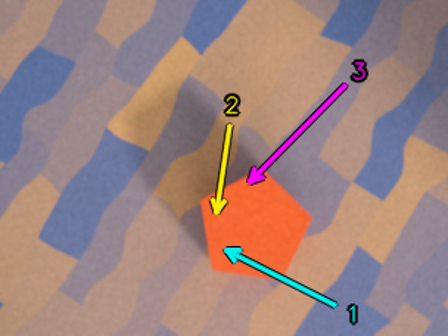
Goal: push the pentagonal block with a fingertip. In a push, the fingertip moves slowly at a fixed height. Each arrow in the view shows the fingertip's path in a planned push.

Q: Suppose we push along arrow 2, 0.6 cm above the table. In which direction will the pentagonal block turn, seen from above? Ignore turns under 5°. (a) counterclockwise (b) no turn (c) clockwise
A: a
